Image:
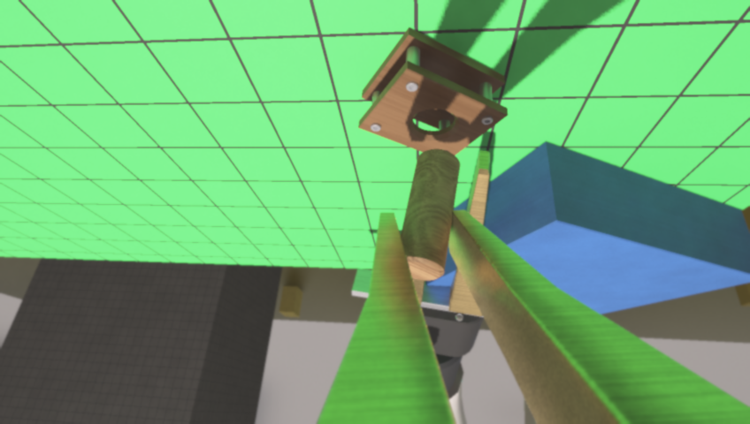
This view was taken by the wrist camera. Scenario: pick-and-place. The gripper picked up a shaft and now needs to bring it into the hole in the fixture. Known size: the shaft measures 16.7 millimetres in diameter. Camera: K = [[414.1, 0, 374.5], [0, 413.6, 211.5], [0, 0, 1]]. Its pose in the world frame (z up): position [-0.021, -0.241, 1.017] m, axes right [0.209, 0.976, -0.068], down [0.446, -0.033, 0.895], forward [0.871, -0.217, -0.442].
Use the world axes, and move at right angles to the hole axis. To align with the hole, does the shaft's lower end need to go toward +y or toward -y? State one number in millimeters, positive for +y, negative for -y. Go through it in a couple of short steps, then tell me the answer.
Move to the right ≈ -2.0 mm, along [0.08, 1.00, 0.00]
Move away from the viewer ≈ -0.8 mm, along [1.00, -0.08, 0.00]
y: -2.0 × 1.0 + -0.8 × -0.08 = -1.9 mm
=> -1.9
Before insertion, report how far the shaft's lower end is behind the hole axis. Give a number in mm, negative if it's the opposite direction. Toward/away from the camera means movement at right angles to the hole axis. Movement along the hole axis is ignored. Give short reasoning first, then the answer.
Tip at (438,161), hole at (433,125)
Gap along the axis ≈ 16.5 mm
Pushed straight in, it lands at (438,126)
Its miss has a component of 1.3 px away from the viewer
Scale that way ≈ 1.56 px/mm
Offset = 1.3 / 1.56 = 0.8 mm
=> 0.8
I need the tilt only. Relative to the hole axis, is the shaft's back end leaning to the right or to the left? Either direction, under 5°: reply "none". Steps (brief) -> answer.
Tip at (438,161)
30 mm back along its center line: (426,228)
If it were straight, that would be at (438,232)
The difference has a component of 12.3 px to the left
At about 2.87 px/mm, that's 12.3 / 2.87 = 4.3 mm
Its back end leans asin(4.3 / 30) = 8° that way, so its tip points to the right
=> left
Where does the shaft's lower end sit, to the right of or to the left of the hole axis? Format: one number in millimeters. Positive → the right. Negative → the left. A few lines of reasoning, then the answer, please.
Tip at (438,161), hole at (433,125)
Gap along the axis ≈ 16.5 mm
Pushed straight in, it lands at (438,126)
Its miss has a component of 5.0 px to the right
Scale that way ≈ 2.51 px/mm
Offset = 5.0 / 2.51 = 2.0 mm
=> 2.0
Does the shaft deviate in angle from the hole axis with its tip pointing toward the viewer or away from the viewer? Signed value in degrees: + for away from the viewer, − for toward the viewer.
5
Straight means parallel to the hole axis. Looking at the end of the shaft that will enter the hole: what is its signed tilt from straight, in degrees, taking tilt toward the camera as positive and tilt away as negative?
-5°
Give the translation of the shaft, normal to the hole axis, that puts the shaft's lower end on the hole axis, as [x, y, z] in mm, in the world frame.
[-1.0, -1.9, 0.0]
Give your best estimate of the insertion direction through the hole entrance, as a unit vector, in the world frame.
[0.00, 0.00, -1.00]
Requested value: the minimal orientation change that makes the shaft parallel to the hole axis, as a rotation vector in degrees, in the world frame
[-8, 6, 0]
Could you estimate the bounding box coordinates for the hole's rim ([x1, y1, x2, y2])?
[412, 111, 455, 138]
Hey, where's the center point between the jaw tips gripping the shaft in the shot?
(421,231)
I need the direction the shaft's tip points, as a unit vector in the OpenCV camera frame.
[0.22, -0.84, 0.49]
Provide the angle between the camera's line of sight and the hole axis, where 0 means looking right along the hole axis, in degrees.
52°
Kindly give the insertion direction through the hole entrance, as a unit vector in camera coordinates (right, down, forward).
[0.07, -0.89, 0.44]
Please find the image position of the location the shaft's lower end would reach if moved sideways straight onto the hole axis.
(433,159)
